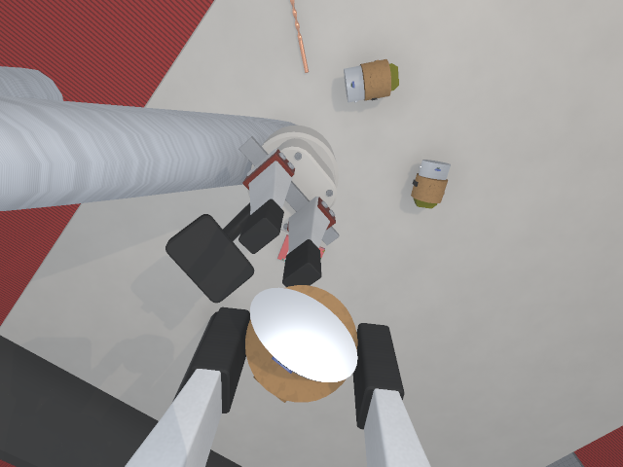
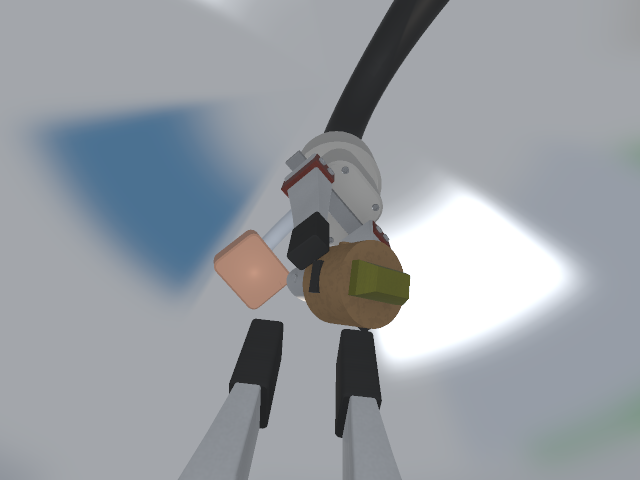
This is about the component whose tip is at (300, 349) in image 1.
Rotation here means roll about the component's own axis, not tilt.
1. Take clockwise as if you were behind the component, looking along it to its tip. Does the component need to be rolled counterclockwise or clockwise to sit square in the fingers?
counterclockwise
